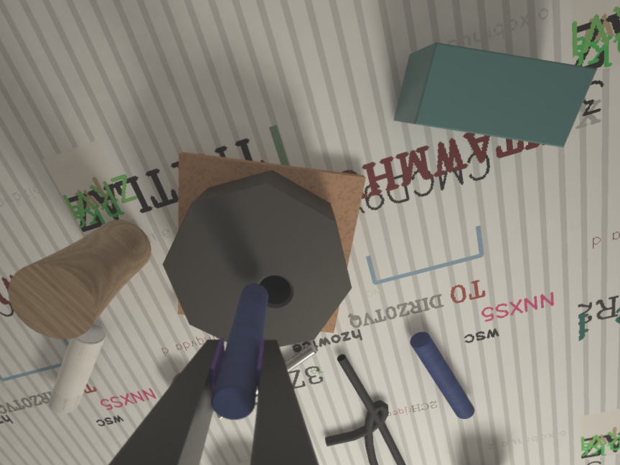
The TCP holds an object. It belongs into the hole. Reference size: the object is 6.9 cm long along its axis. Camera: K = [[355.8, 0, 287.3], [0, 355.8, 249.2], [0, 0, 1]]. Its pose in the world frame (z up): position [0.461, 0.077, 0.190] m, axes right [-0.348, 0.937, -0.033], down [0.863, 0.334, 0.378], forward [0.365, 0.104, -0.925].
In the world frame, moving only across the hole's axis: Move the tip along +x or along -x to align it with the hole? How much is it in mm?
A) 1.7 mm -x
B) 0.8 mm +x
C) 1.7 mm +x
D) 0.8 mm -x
A
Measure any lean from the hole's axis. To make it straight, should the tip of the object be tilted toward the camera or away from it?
The tip should be tilted 3° toward the camera.
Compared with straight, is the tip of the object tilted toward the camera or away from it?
The tip is tilted 3° away from the camera.
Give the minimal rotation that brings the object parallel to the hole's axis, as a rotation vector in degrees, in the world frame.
[1, 3, 0]
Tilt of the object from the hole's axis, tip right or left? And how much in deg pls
left, 1°
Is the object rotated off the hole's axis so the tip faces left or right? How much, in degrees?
left, 1°
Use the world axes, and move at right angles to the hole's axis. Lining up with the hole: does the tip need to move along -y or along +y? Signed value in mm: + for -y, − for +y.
-8.8
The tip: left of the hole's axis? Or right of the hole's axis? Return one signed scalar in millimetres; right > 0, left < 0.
-9.0
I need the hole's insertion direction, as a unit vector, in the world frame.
[0.00, 0.00, -1.00]
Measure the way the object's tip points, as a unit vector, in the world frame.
[0.06, -0.01, -1.00]
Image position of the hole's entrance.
(274, 291)
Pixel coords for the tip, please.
(254, 295)
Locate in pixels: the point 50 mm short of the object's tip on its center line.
(241, 362)
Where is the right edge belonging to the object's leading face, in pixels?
(266, 297)
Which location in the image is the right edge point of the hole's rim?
(290, 294)
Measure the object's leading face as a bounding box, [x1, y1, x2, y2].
[242, 284, 267, 306]
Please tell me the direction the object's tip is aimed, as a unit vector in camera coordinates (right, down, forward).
[0.00, -0.33, 0.94]
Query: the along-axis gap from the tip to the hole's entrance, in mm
6.7 mm
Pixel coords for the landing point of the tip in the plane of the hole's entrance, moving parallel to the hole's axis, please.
(256, 288)
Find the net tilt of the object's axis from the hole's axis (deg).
3°
